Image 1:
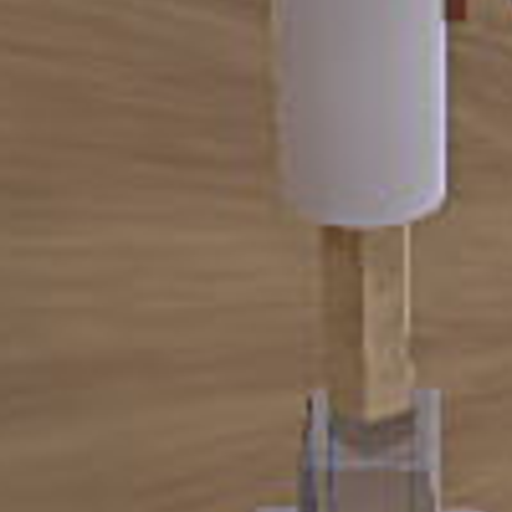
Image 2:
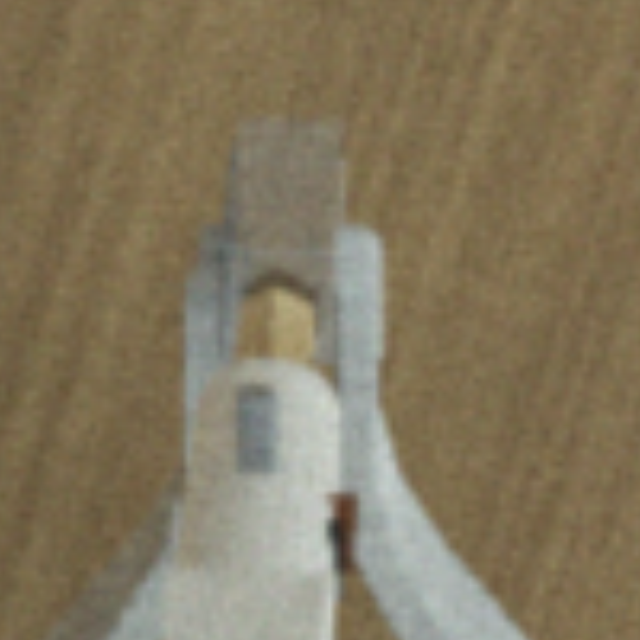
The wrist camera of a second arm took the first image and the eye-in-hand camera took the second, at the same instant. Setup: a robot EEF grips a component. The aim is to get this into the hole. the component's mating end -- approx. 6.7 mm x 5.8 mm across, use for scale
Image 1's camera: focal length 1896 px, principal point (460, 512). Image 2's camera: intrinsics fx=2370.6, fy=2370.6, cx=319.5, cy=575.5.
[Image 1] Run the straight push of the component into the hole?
Yes. It's lined up and straight, so slide it straight in.
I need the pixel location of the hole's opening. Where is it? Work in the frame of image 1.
(370, 422)
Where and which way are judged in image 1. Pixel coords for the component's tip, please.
(369, 397)
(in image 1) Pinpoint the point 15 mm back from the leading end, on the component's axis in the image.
(364, 207)
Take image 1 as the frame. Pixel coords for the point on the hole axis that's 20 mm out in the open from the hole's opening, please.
(362, 167)
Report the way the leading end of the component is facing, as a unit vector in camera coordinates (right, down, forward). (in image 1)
[-0.01, 0.80, 0.60]
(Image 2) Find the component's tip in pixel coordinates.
(276, 321)
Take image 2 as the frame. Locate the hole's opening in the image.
(277, 309)
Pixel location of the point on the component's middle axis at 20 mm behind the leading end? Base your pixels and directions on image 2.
(266, 447)
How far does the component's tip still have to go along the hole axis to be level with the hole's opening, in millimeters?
2.1 mm
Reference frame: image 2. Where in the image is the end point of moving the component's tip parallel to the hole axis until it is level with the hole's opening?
(277, 309)
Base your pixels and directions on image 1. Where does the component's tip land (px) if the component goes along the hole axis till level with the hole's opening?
(370, 422)
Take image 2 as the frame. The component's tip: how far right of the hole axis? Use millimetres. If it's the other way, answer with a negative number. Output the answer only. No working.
0.0
